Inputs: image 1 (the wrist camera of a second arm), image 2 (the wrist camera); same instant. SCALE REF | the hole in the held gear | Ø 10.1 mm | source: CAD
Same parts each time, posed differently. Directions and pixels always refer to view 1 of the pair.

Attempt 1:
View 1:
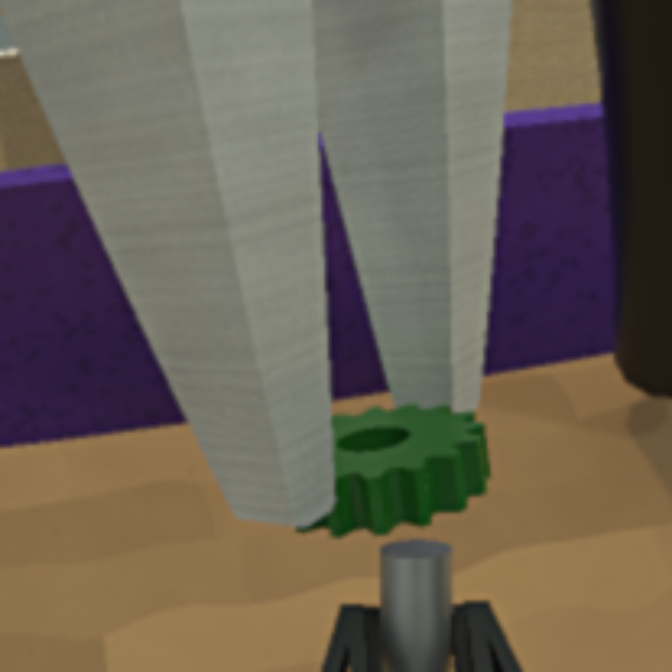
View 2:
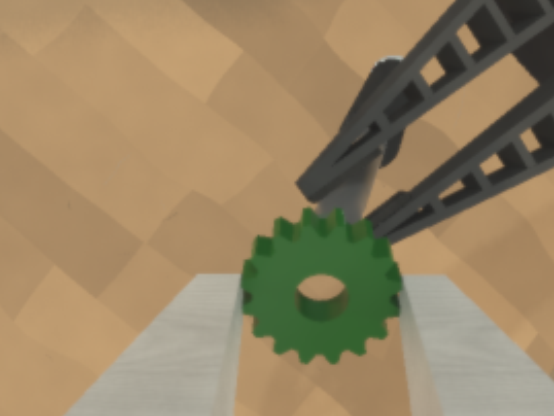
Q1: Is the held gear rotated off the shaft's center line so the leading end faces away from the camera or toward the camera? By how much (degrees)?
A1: Away, 9°

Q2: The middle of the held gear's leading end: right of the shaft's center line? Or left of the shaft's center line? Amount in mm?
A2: Left, 4.6 mm

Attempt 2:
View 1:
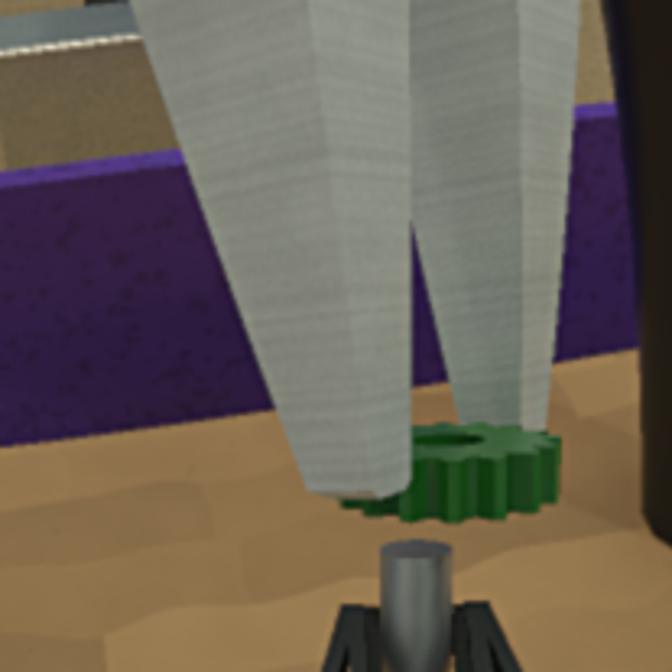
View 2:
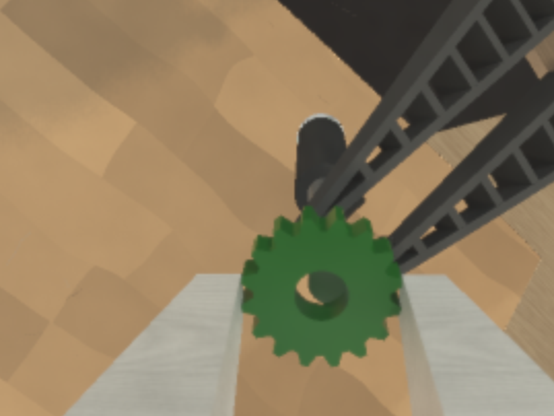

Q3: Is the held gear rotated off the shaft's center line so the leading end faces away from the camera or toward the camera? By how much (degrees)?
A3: 0°

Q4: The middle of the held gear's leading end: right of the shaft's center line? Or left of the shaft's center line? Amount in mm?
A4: Right, 4.4 mm

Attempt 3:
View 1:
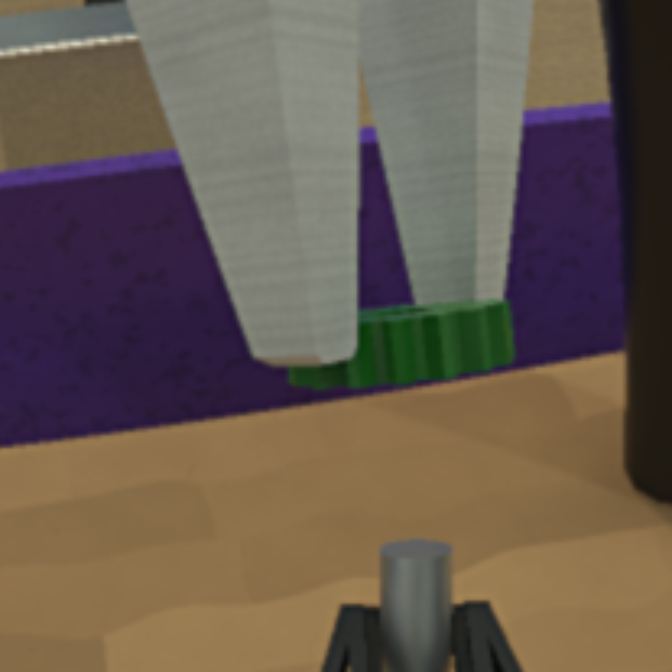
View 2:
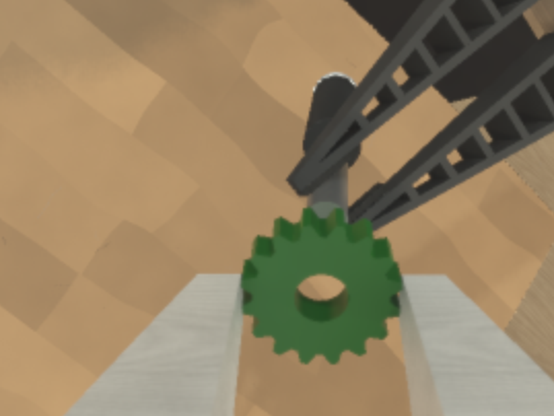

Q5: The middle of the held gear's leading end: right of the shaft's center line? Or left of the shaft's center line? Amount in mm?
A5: Left, 1.5 mm

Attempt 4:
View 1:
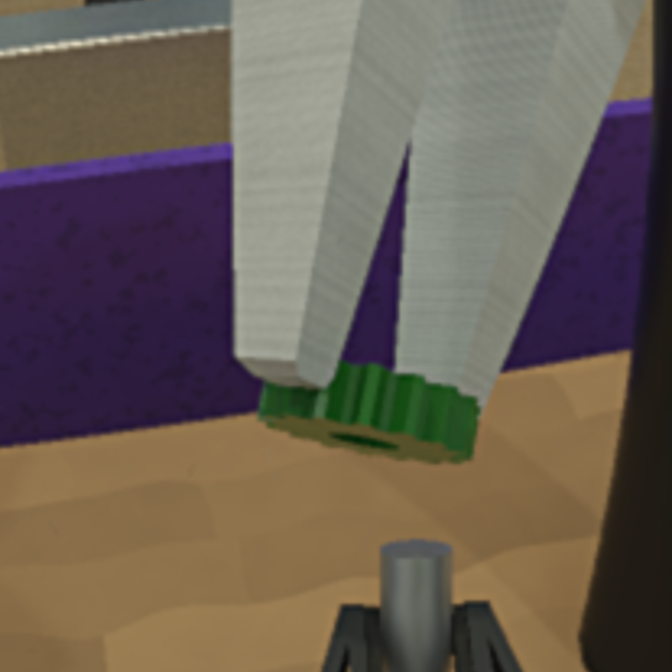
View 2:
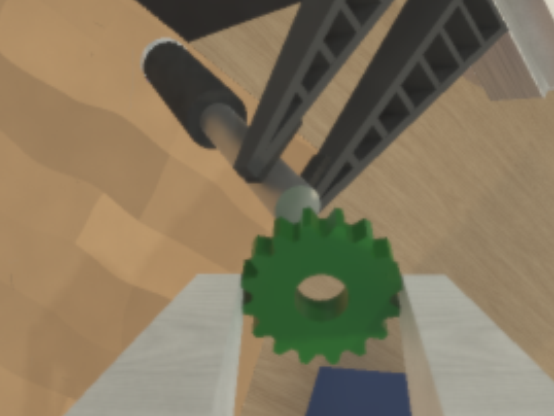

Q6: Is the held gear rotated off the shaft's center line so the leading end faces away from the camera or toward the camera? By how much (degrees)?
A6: Toward, 18°

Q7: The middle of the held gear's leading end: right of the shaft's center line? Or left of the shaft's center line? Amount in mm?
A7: Left, 6.9 mm

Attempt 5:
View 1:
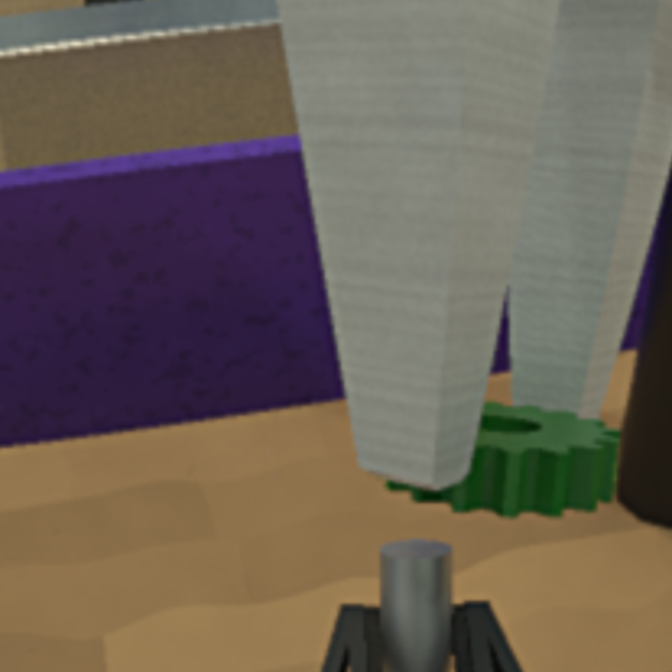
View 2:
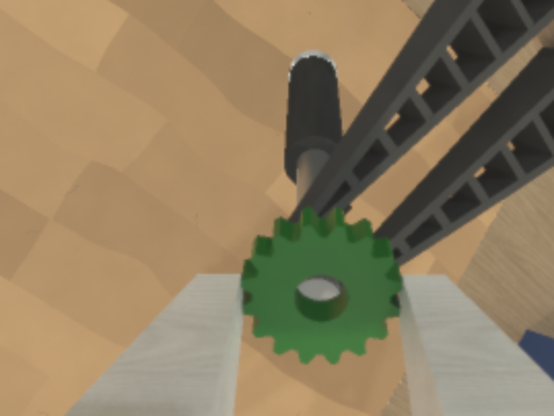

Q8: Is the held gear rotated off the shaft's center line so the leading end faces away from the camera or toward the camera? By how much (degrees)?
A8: Away, 3°

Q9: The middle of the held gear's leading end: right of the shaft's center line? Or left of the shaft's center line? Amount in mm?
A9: Right, 10.7 mm

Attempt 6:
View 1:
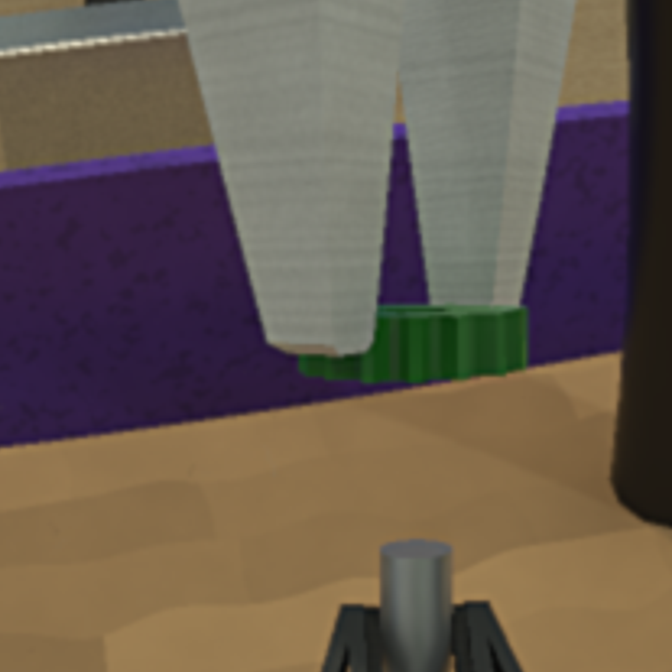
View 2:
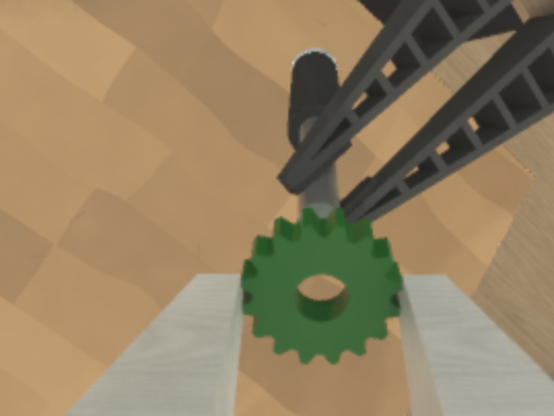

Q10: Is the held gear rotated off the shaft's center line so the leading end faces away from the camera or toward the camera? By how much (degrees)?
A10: 0°

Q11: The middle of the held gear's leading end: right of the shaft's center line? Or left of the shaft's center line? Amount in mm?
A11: 0.0 mm
